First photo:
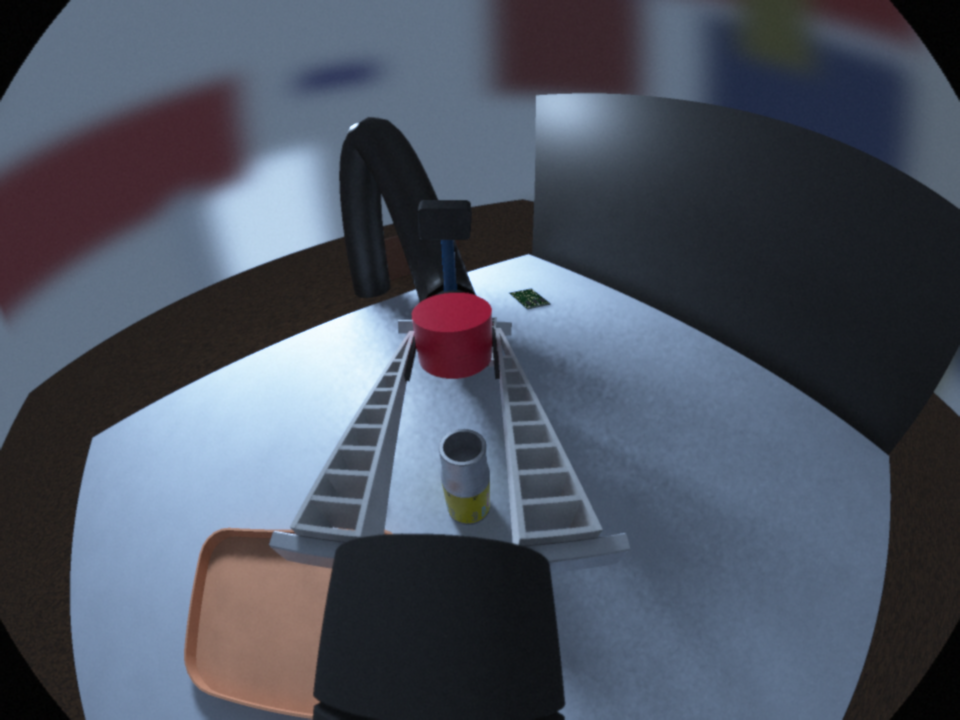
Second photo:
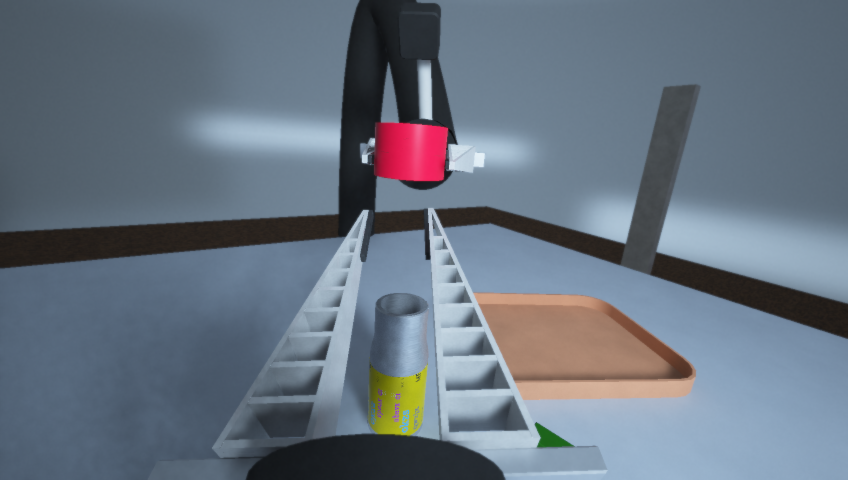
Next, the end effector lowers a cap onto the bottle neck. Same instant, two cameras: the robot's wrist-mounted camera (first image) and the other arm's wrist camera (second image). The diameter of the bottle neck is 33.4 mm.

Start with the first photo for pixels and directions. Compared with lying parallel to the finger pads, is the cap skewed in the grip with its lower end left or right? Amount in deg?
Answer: 0 degrees
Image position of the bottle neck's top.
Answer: [462, 446]
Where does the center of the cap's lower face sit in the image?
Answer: [455, 355]
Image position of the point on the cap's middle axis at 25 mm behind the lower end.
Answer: [451, 314]
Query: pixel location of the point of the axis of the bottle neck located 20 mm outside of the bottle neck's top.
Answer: [460, 427]
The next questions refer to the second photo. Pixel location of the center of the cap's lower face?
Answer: [408, 176]
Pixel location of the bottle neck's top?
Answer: [402, 303]
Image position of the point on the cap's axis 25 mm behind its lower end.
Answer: [411, 130]
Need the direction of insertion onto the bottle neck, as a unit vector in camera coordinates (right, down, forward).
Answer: [-0.07, 0.96, 0.27]
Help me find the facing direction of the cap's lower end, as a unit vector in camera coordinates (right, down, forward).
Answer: [-0.07, 0.96, 0.27]
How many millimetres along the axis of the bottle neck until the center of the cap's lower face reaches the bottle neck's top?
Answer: 78.3 mm
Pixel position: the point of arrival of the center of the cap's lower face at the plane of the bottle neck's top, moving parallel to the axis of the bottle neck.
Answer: [401, 303]
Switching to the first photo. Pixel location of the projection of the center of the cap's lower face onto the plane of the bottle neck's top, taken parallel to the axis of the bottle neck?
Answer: [463, 447]
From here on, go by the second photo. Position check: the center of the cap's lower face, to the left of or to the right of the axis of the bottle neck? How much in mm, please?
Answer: left, 0.6 mm
